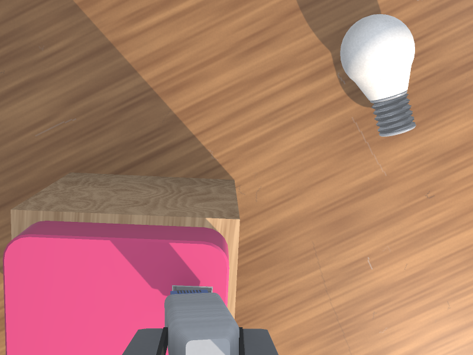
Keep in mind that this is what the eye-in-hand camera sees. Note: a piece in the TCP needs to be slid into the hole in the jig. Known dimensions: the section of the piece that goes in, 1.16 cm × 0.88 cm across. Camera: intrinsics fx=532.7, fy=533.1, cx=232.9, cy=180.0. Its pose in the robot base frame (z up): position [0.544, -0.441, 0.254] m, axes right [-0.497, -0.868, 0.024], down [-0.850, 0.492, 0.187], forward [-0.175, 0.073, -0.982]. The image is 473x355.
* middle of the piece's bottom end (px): (188, 300)
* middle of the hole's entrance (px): (192, 297)
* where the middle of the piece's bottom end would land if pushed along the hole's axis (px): (189, 297)
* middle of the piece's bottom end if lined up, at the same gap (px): (191, 301)
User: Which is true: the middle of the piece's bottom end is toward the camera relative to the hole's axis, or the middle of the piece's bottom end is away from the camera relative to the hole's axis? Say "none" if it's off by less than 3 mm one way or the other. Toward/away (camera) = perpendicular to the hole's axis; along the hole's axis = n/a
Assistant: none
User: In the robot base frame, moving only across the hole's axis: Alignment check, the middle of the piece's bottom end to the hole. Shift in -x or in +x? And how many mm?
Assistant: -x, 1 mm
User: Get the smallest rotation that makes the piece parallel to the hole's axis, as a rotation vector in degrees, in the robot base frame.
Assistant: [-12, -4, 0]
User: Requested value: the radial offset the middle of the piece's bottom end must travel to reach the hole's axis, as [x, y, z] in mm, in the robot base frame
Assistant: [-0.7, -0.7, 0.0]
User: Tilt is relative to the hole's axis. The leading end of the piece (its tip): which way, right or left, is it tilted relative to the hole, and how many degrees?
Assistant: Left, 7°
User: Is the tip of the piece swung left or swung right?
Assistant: It's swung left.
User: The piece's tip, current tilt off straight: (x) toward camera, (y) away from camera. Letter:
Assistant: y
